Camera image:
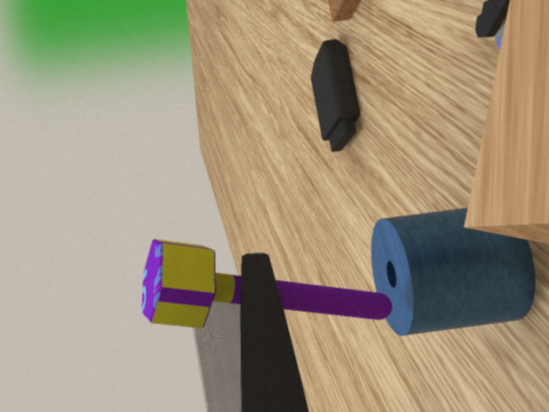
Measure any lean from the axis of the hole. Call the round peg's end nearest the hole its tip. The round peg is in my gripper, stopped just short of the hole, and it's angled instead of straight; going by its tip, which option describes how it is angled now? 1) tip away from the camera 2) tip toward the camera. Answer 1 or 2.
1

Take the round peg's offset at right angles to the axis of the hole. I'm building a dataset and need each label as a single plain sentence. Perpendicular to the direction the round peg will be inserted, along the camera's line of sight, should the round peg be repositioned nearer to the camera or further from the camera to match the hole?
It should be repositioned further from the camera.

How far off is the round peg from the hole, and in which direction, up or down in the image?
8.3 mm down

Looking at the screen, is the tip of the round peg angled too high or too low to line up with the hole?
Too low
